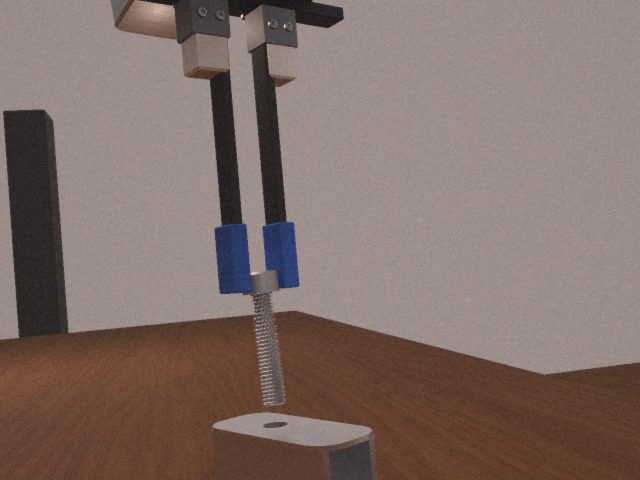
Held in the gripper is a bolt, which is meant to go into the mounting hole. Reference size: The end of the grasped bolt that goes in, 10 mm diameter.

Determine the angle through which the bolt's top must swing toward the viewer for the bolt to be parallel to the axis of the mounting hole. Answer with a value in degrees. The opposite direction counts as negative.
2
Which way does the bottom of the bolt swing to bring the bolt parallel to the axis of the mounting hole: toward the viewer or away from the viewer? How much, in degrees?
Away, 2°
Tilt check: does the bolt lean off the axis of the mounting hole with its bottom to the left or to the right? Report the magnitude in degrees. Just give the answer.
Right, 2°
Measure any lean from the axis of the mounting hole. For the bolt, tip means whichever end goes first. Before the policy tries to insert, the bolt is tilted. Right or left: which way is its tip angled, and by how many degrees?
Right, 2 degrees
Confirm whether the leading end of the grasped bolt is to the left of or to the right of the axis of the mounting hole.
Right
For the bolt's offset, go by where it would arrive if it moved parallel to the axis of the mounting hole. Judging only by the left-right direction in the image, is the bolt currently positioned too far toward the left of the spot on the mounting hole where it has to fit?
No
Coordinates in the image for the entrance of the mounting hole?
(275, 424)
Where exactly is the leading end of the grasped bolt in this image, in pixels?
(275, 403)
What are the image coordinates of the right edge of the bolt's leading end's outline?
(286, 402)
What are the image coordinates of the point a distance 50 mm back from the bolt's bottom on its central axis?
(260, 284)
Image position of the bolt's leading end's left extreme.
(263, 405)
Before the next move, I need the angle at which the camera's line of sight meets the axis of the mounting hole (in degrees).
78°
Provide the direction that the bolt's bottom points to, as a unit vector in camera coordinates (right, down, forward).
[0.13, 0.99, -0.06]
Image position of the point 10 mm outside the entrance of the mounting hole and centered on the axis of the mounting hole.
(273, 400)
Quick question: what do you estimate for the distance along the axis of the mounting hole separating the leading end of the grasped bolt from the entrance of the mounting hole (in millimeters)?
8.0 mm
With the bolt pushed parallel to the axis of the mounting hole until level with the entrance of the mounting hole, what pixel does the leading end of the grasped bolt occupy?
(276, 423)
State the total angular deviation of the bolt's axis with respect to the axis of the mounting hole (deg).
3°
